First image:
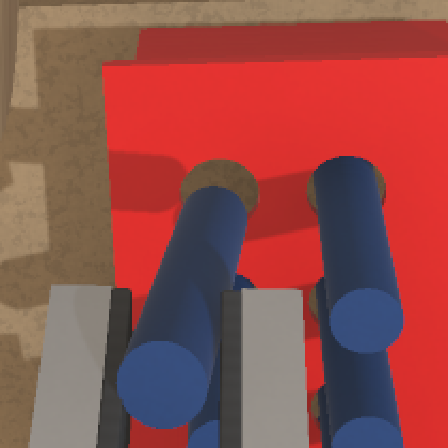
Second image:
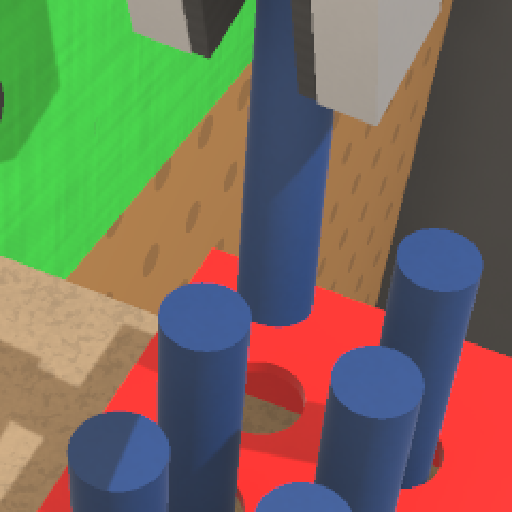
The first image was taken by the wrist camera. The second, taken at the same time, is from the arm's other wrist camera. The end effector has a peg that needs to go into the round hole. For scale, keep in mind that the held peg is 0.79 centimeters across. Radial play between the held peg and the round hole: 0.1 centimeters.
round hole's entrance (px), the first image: [219, 194]
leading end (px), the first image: [214, 218]
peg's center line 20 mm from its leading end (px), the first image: [195, 279]
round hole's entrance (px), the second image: [259, 397]
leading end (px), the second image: [274, 303]
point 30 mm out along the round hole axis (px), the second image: [279, 191]
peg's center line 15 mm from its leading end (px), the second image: [285, 176]
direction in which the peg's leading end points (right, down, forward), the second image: [-0.11, 0.77, 0.63]
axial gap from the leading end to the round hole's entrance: 12 mm
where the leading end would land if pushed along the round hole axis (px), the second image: [266, 375]
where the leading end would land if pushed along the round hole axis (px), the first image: [215, 172]
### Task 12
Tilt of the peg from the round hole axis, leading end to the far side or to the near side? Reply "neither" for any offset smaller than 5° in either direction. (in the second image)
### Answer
near side
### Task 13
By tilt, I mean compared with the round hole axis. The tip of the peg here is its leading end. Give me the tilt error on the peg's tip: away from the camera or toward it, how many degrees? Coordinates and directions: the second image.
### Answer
Toward the camera, 12°
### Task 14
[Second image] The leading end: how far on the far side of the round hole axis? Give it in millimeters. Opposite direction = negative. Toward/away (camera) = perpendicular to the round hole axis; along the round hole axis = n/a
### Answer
+3
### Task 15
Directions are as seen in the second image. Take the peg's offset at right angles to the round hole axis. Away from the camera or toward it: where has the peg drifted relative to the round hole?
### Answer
Away from it
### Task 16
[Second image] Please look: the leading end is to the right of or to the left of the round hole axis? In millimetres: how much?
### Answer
right, 1 mm
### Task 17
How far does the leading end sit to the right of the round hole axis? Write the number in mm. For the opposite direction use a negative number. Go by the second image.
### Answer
+1
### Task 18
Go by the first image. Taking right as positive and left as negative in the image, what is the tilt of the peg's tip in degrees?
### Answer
5°
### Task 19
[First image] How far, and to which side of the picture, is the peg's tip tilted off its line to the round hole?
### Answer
5° to the right
